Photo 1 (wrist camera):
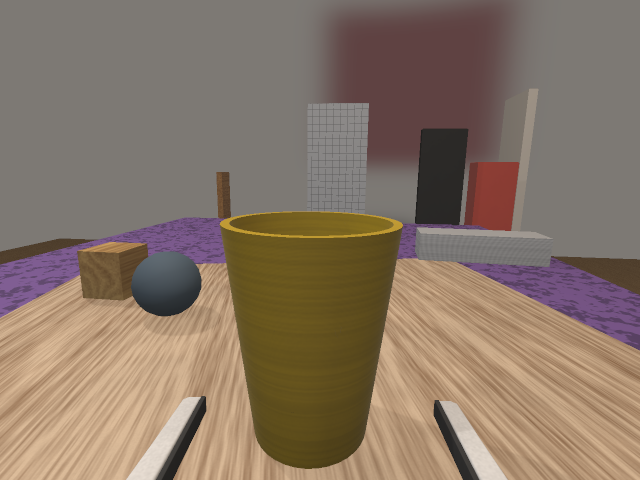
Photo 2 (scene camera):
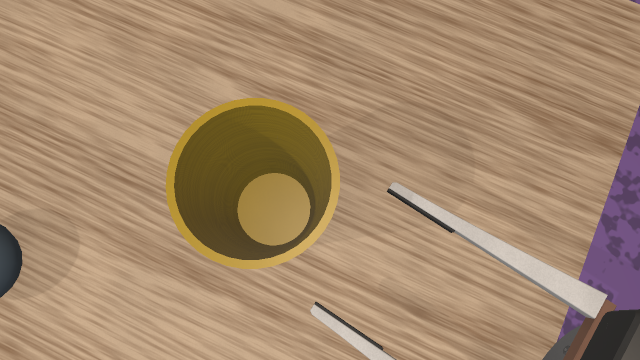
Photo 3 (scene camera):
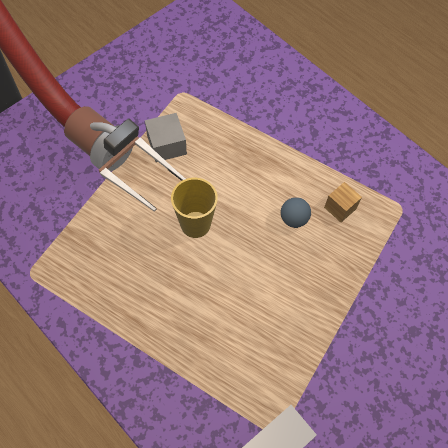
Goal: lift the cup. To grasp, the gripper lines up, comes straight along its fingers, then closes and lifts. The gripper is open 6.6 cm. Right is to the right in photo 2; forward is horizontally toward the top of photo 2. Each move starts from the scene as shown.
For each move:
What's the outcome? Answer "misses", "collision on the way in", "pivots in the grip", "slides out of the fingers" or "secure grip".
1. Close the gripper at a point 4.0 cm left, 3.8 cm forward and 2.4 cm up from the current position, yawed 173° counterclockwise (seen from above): collision on the way in
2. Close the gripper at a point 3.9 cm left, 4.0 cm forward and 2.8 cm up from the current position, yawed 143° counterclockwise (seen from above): collision on the way in
